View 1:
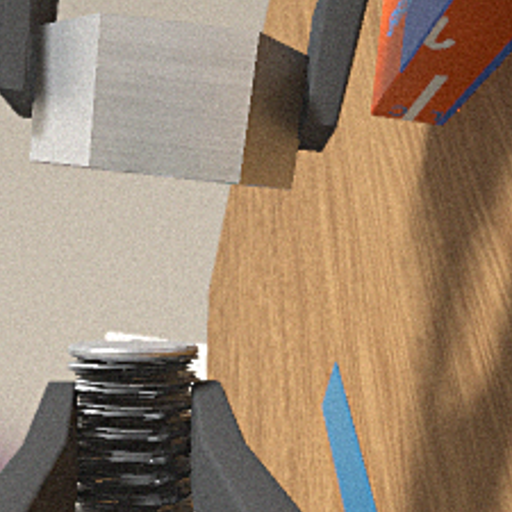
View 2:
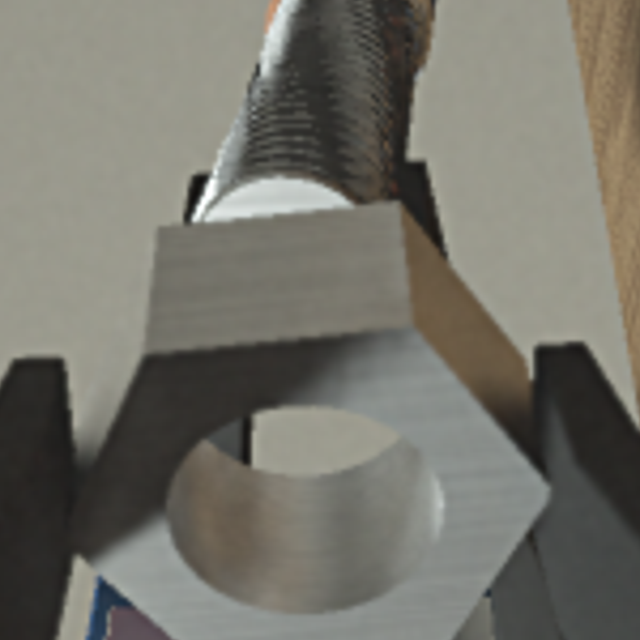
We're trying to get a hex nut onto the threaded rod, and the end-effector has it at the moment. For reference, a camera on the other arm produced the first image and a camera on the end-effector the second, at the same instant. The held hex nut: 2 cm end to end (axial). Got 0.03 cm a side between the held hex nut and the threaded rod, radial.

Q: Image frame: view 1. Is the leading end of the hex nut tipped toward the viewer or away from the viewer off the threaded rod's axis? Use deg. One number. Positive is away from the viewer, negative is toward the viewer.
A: 7
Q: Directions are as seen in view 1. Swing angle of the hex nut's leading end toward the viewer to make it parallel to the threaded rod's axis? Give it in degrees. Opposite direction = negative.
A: 7
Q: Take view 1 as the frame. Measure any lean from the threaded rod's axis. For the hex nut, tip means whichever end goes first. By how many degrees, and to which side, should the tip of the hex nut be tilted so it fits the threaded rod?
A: 6° to the right
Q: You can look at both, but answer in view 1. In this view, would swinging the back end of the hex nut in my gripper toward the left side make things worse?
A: No
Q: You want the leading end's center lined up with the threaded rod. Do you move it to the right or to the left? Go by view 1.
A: left
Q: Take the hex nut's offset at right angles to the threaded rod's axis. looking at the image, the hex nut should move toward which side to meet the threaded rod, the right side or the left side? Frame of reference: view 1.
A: the left side
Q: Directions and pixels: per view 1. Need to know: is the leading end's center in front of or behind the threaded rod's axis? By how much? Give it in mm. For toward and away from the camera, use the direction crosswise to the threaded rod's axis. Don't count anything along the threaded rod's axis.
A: behind, 0.9 mm
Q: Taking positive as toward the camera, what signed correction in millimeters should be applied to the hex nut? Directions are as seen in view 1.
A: +0.9 mm
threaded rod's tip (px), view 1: (133, 343)
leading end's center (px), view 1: (161, 176)
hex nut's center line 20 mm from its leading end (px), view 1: (175, 44)
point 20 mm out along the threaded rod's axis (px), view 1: (132, 224)
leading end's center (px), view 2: (302, 380)
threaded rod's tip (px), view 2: (287, 266)
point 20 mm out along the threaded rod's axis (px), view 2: (265, 351)
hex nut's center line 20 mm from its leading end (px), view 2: (304, 513)
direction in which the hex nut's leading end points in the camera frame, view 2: [-0.03, -0.64, 0.77]
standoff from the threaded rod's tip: 27.9 mm
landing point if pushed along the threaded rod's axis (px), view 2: (328, 257)
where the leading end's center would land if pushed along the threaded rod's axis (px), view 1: (161, 343)
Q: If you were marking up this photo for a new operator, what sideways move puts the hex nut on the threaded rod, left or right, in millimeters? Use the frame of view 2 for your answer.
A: Left, 4.3 mm
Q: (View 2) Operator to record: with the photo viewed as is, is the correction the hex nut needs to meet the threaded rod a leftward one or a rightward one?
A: Leftward
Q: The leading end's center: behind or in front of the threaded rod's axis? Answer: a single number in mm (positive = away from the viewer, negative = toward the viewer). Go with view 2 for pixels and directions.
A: -2.3
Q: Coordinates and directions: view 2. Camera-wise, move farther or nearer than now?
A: Farther
